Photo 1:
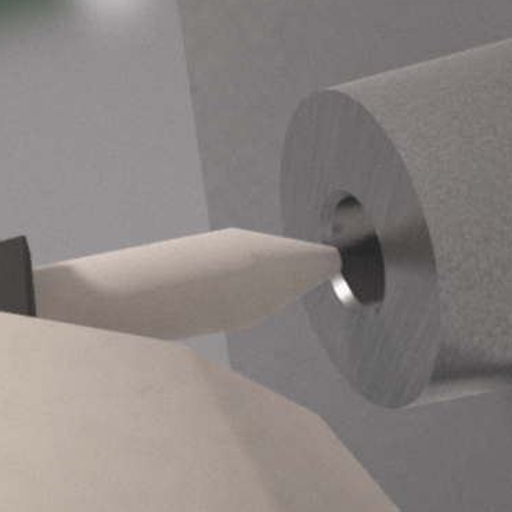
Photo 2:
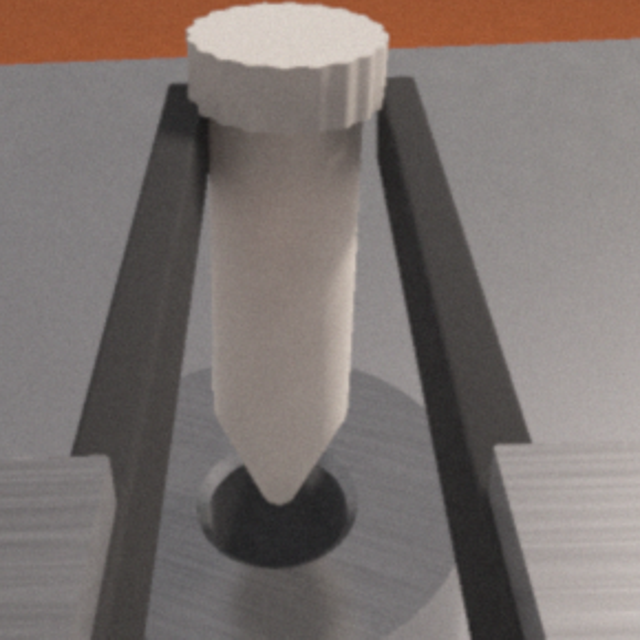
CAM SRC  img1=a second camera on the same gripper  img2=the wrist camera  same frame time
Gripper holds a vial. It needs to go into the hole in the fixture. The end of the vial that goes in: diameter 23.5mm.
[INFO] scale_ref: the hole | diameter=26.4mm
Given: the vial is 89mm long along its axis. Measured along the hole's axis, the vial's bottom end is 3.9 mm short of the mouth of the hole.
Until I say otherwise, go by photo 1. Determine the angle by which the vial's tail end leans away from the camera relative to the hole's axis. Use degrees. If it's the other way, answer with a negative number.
-1.1
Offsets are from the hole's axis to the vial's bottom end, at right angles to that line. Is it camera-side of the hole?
Yes.
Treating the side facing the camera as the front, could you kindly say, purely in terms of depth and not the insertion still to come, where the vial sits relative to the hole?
In front of it
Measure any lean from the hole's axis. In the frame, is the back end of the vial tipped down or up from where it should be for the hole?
up
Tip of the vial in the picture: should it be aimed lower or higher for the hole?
higher
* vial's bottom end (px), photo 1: (335, 259)
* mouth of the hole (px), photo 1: (349, 254)
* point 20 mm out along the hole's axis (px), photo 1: (260, 275)
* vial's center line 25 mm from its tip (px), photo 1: (223, 280)
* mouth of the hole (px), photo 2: (277, 500)
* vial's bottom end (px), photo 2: (279, 491)
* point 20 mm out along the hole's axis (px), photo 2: (274, 417)
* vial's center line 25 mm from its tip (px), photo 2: (281, 383)
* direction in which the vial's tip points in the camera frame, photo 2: [-0.02, 0.92, 0.40]
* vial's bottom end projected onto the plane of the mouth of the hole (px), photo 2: (279, 506)
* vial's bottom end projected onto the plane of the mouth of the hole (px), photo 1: (352, 255)
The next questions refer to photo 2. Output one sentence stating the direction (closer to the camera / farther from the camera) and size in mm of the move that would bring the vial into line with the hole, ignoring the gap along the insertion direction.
Move it 1.6 mm farther from the camera.
